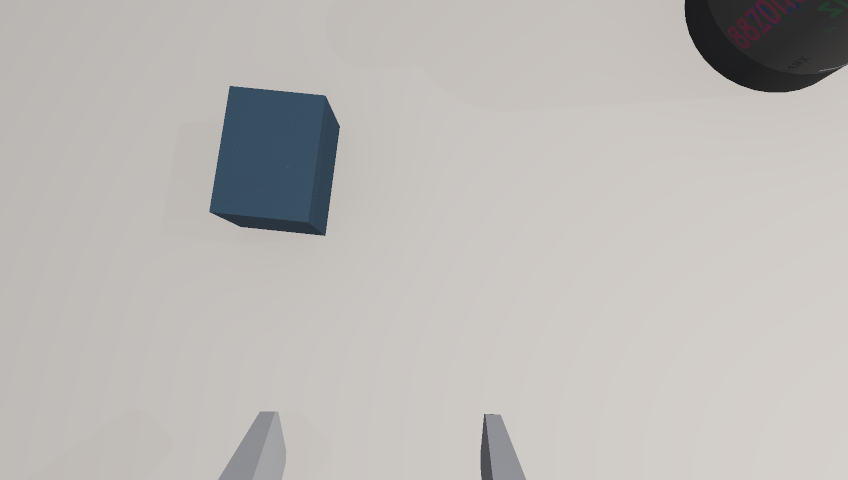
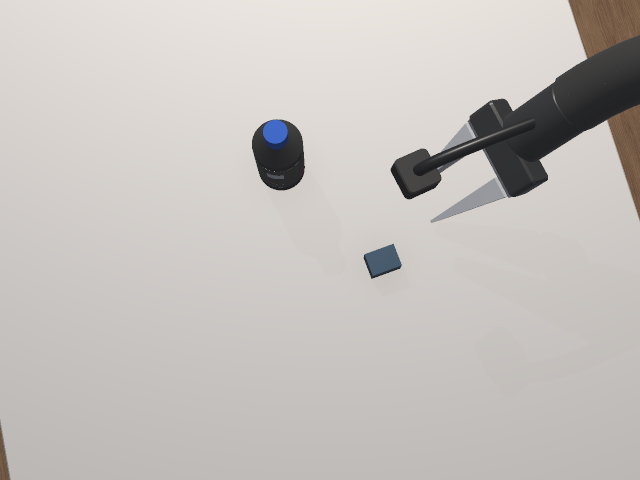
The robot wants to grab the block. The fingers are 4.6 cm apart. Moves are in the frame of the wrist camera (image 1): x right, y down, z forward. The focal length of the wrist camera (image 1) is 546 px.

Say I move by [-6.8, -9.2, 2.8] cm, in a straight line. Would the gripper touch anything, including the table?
No.

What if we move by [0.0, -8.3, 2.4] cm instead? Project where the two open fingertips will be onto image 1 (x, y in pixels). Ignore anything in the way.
[304, 97] and [472, 98]

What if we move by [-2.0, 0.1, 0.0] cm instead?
[194, 437] and [394, 439]
